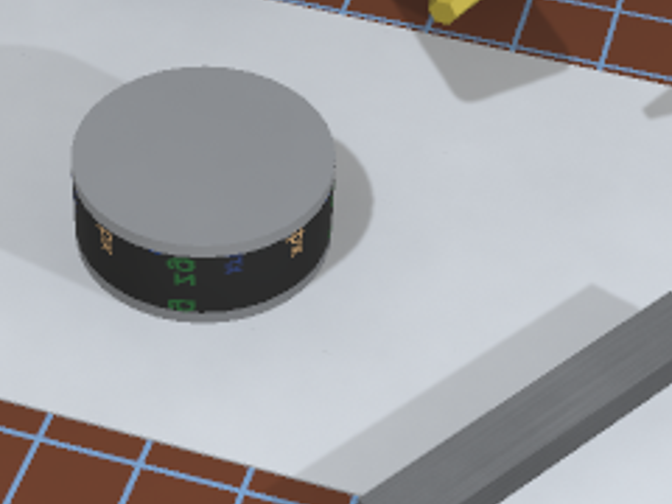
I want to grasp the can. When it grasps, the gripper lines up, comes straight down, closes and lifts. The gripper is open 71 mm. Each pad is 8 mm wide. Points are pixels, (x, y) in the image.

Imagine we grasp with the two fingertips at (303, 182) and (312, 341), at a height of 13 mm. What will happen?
A finger hits the can on the way in.
